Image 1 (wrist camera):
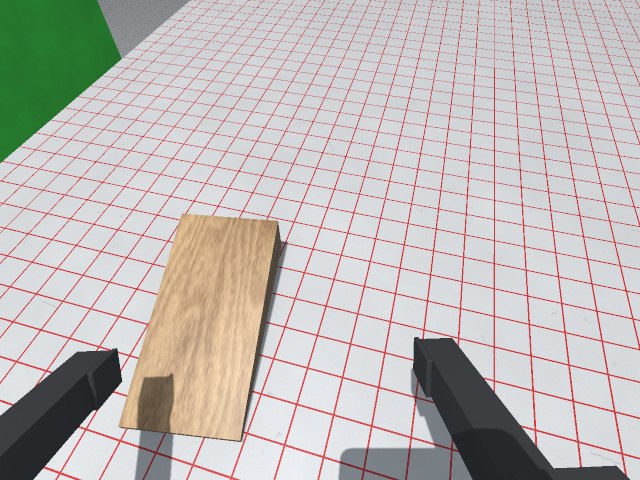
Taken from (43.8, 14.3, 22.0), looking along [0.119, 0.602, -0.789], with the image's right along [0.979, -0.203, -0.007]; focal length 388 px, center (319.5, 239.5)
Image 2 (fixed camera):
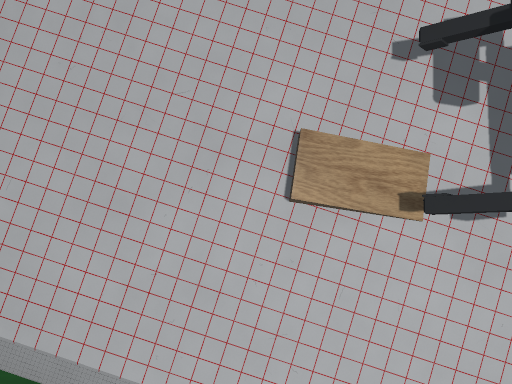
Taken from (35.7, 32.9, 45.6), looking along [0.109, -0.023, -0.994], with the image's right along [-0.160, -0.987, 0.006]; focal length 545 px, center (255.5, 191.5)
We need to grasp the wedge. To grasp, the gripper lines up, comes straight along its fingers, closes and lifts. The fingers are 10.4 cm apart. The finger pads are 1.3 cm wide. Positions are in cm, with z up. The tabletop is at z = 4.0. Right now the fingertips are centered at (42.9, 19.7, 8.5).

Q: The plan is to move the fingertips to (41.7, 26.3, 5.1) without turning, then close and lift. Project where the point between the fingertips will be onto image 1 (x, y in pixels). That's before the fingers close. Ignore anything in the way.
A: (237, 267)

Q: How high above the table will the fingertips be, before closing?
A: 1.1 cm

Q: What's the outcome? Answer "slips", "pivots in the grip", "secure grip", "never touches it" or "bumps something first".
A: secure grip

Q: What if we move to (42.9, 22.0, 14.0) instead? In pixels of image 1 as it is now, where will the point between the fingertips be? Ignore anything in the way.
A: (235, 206)

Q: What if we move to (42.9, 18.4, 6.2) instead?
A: (278, 414)

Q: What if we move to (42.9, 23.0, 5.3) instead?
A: (266, 316)

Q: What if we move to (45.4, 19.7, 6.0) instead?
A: (334, 369)

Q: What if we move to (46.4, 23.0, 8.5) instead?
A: (342, 267)

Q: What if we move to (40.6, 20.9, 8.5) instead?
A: (202, 339)

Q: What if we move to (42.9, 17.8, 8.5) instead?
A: (274, 413)

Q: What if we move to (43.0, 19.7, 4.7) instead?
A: (280, 391)
